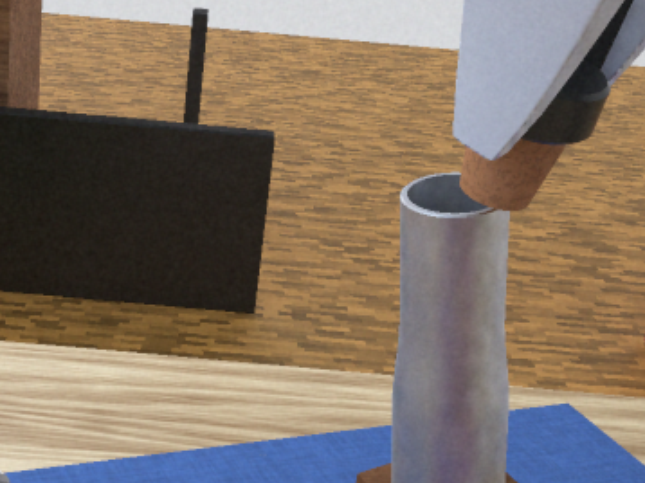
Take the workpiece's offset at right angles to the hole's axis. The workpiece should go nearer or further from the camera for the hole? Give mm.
Further, 4.6 mm.

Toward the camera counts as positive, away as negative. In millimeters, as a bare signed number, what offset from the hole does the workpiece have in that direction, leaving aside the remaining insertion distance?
4.6

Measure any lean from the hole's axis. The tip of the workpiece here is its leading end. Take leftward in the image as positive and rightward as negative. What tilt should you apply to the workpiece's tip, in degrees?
-16.8°

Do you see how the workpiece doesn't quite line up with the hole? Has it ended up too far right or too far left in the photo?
It's ended up too far right.

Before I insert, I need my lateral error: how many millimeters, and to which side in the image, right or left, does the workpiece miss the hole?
8.1 mm, right

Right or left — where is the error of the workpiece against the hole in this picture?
Right

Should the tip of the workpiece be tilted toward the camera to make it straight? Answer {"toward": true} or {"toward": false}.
{"toward": true}

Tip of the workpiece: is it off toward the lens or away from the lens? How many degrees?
Away from the lens, 2.5°
